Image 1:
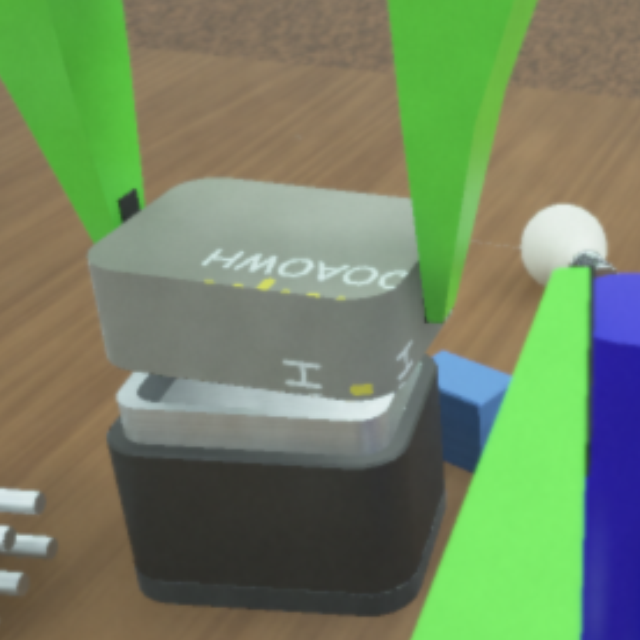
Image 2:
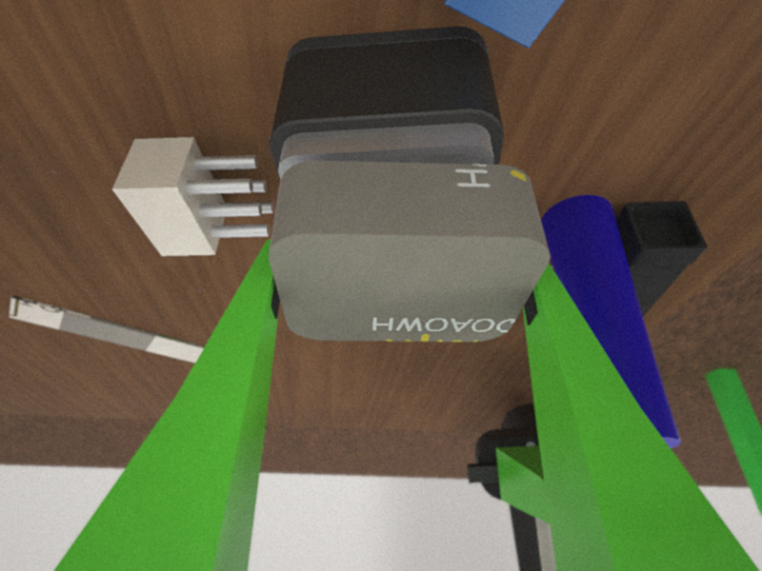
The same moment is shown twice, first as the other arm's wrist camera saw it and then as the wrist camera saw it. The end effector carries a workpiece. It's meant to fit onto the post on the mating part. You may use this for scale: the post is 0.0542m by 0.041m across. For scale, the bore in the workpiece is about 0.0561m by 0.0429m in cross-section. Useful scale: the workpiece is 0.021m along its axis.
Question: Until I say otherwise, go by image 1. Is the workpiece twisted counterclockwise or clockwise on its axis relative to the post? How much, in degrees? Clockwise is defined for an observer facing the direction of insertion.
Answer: 7° clockwise
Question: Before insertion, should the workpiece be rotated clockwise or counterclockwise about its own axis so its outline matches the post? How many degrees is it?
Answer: 7° counterclockwise
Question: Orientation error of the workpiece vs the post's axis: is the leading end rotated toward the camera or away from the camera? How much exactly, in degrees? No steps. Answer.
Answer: 0°
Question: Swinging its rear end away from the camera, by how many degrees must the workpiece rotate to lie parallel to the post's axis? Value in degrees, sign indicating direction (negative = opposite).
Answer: 0
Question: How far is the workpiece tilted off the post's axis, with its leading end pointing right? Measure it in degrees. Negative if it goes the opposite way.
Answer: -1
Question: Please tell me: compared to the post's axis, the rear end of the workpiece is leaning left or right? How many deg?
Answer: 1° right
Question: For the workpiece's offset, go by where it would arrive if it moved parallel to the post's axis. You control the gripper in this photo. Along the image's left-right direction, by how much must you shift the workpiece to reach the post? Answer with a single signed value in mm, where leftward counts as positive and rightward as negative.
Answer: +3 mm
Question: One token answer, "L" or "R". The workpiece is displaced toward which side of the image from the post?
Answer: R
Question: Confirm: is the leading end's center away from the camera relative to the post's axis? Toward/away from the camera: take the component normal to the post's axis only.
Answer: no
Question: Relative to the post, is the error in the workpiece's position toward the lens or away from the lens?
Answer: Toward the lens
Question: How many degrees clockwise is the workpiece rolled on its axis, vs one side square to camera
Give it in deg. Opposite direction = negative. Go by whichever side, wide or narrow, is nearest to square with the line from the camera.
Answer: 27
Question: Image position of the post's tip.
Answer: [275, 362]
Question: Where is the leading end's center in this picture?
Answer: [288, 329]
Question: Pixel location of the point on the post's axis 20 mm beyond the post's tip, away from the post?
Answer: [263, 274]
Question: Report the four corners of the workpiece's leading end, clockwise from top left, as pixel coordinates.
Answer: [87, 366], [204, 264], [463, 296], [389, 408]
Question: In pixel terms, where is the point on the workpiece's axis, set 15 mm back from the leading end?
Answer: [280, 262]
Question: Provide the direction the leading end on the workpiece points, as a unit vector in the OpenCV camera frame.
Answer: [-0.04, 0.86, 0.51]
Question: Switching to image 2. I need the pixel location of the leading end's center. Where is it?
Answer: [401, 229]
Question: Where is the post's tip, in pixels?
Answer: [388, 208]
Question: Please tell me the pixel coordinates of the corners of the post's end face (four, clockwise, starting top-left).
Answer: [272, 156], [497, 143], [480, 249], [308, 256]
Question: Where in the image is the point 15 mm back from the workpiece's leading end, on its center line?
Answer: [403, 276]
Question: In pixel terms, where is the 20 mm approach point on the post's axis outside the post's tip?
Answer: [388, 267]
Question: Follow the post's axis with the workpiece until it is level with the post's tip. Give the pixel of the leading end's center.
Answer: [401, 207]
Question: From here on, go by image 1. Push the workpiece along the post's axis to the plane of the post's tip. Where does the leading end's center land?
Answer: [292, 362]
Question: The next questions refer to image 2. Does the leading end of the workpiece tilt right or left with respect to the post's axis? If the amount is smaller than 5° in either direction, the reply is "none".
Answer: none
